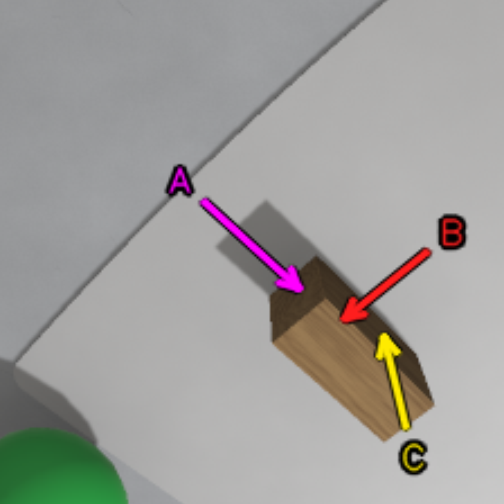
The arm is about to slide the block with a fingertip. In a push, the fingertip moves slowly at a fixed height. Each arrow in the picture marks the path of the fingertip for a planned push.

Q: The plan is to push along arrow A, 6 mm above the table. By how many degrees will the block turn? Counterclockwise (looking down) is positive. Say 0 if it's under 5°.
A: 0
